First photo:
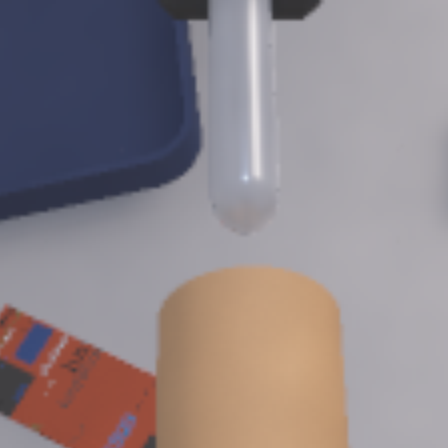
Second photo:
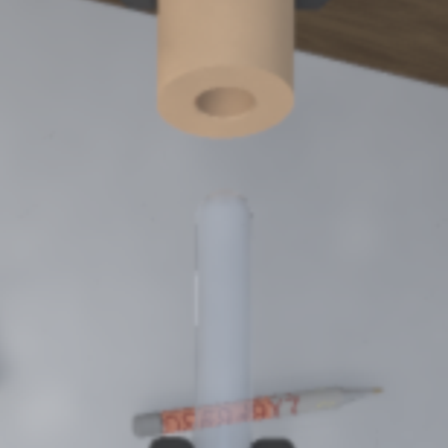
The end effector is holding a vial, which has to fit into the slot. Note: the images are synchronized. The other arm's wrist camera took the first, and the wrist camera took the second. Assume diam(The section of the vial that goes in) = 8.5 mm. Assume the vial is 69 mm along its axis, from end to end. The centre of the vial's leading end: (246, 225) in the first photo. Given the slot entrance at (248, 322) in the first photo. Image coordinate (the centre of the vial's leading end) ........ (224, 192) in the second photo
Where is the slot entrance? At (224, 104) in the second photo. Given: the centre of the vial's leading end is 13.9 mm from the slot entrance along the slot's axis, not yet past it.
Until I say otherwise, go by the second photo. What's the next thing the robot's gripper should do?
It's lined up and straight, so guide it straight in.
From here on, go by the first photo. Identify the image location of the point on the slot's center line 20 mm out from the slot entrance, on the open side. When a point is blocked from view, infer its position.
(245, 185)
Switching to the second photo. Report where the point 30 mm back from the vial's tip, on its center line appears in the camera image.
(222, 387)
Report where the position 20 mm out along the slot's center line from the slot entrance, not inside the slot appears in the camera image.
(224, 231)
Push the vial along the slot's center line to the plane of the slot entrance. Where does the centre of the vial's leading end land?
(224, 104)
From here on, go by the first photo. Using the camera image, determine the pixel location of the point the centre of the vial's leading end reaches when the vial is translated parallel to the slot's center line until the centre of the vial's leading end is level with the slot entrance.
(248, 322)
